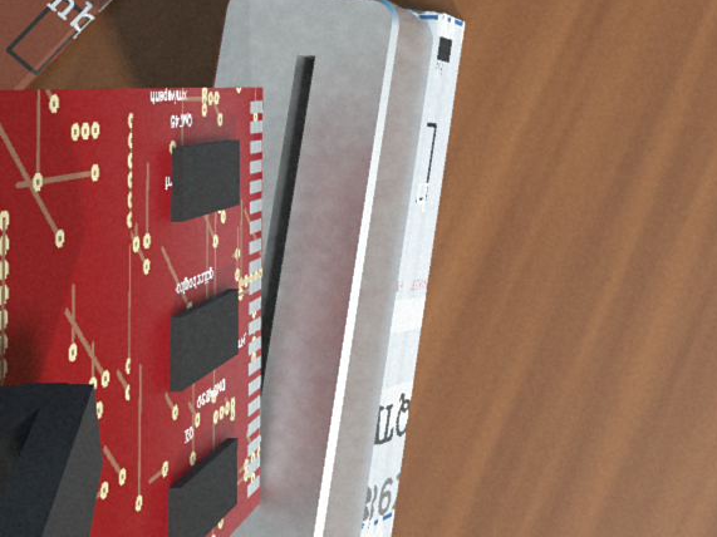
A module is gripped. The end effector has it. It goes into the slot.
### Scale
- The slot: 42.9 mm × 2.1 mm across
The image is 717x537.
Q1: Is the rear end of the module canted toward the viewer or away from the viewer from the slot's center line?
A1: toward
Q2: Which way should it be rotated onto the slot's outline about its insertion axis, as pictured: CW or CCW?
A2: CW
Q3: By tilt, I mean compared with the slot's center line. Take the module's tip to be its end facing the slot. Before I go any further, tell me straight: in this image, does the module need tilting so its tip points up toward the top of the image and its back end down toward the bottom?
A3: No
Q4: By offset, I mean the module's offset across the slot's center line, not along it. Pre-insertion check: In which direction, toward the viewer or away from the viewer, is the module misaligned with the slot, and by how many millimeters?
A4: Away from the viewer, 1 mm
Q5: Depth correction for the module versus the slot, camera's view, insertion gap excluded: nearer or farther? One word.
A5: nearer
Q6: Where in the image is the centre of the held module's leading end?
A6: [254, 294]
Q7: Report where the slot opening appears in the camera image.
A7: [274, 255]
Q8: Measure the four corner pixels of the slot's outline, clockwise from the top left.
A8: [297, 53], [315, 55], [250, 466], [231, 463]
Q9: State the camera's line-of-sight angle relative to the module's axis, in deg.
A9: 20°
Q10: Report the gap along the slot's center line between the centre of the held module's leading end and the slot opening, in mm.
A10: 3 mm
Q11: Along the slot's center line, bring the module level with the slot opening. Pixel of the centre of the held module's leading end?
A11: [265, 292]
